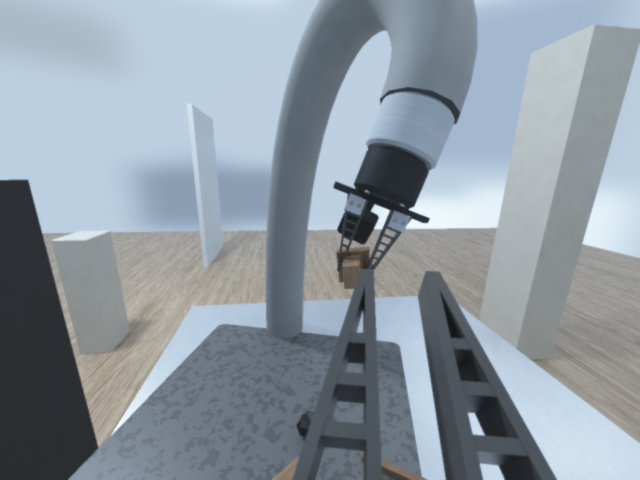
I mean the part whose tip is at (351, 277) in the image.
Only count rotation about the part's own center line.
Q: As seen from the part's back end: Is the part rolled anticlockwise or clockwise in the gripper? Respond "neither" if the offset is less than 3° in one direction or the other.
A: Clockwise

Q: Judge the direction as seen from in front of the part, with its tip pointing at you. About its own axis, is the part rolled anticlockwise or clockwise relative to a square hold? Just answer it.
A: Anticlockwise

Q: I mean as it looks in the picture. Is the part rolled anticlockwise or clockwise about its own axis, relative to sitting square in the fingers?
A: Anticlockwise
